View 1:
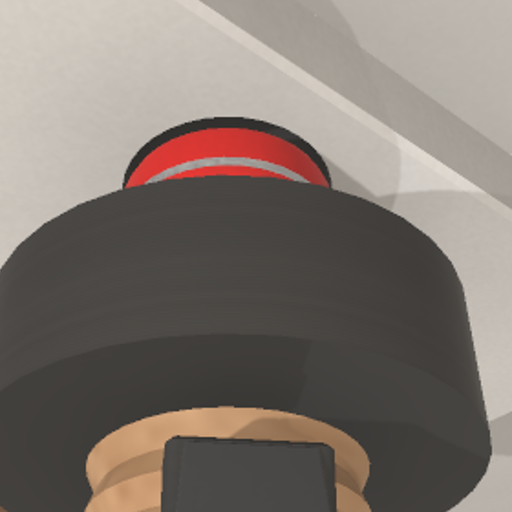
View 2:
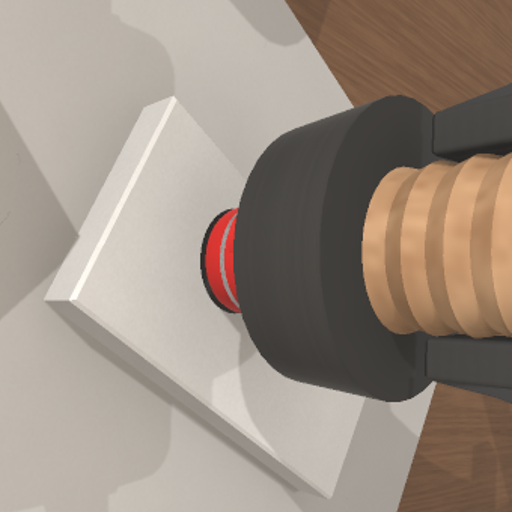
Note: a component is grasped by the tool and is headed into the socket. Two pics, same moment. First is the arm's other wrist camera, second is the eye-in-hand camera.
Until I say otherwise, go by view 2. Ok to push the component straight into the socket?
Yes. It's lined up and straight, so push it straight in.
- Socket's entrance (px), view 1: [227, 195]
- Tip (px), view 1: [227, 200]
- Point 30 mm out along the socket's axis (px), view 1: [227, 451]
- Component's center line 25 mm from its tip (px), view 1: [227, 411]
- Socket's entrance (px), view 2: [236, 261]
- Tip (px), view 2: [239, 260]
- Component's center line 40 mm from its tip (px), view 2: [467, 248]
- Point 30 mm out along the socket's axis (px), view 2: [389, 252]
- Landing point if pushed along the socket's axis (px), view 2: [236, 260]
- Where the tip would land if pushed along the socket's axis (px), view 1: [227, 194]
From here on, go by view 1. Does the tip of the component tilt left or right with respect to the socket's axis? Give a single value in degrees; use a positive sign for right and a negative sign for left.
0
